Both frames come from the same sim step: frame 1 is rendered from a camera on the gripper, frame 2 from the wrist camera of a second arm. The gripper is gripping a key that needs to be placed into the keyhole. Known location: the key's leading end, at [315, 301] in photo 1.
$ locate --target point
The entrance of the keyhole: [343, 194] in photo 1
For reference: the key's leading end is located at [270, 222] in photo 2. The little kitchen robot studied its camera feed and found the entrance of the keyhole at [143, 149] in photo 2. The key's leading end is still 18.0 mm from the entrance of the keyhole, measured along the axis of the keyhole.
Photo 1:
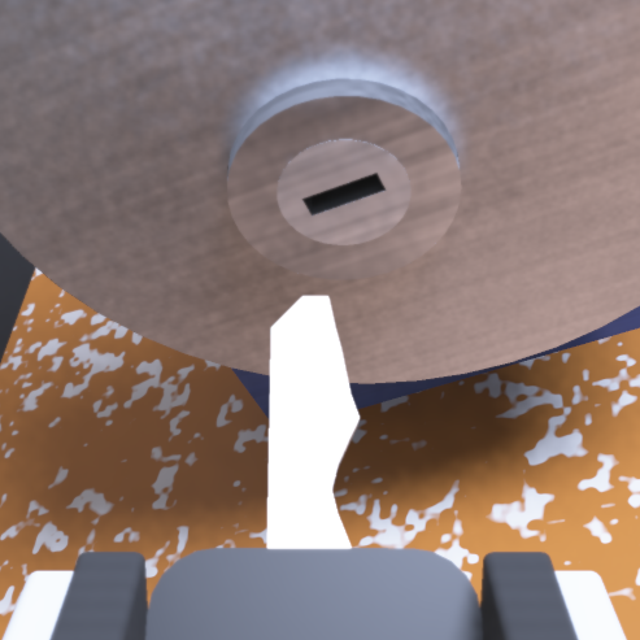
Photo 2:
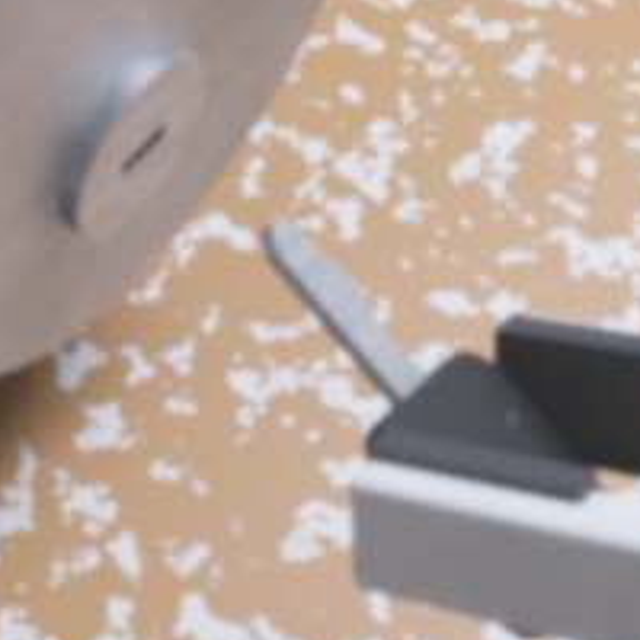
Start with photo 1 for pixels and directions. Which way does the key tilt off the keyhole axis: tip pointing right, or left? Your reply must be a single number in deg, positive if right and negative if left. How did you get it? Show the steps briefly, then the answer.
Tip at [315, 301]
20 mm back along its center line: [314, 519]
If it were straight, that would be at [315, 479]
The difference has a component of 2.4 px left
At about 12.39 px/mm, that's 2.4 / 12.39 = 0.2 mm
Its back end leans asin(0.2 / 20) = 1° that way, so its tip points right
Answer: 1

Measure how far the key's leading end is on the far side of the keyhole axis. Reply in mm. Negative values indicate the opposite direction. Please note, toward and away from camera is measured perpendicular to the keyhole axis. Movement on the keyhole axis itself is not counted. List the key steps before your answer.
Photo 1: tip at [315, 301], keyhole at [343, 194]
Photo 2: tip at [270, 222], keyhole at [143, 149]
Let g be the gap along the axis, d the offset away from photo 1's camera, and s the offset to the right in photo 1
s ≈ -2.9 mm
In photo 1 it looks 9.5 mm out along the axis: 0.63 g + 0.78 d + 0.01 s = 9.5
In photo 2 it looks 15.6 mm out along the axis: 0.94 g + 0.18 d + 0.29 s = 15.6
Solving: g = 17.9 mm, d = -2.3 mm
Answer: -2.3

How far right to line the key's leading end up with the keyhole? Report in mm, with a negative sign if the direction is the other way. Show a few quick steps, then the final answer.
Tip at [315, 301], keyhole at [343, 194]
Gap along the axis ≈ 18.0 mm
Pushed straight in, it lands at [315, 177]
Its miss has a component of 28.4 px left
Scale that way ≈ 9.87 px/mm
Offset = 28.4 / 9.87 = 2.9 mm
Answer: 2.9

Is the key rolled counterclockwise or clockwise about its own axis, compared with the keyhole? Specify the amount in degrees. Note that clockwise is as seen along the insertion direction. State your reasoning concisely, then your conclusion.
Across its tip, its midline runs from [302, 301] to [328, 301]
Matched to the keyhole, that would run from [303, 303] to [327, 299]
So it's rolled about 24° clockwise
Answer: clockwise, 24°

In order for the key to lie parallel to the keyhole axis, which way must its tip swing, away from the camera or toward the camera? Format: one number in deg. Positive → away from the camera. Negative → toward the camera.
21

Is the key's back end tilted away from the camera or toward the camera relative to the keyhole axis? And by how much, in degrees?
away, 21°
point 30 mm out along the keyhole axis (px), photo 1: [349, 419]
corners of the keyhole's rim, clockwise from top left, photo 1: [301, 198], [377, 172], [386, 190], [311, 215]
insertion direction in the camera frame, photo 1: [0.00, -0.71, 0.70]
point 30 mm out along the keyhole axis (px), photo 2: [370, 288]
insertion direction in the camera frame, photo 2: [-0.77, -0.49, 0.41]
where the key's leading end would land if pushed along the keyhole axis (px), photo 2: [135, 140]

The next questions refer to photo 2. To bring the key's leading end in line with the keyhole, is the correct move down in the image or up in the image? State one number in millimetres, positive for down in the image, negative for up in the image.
0.4
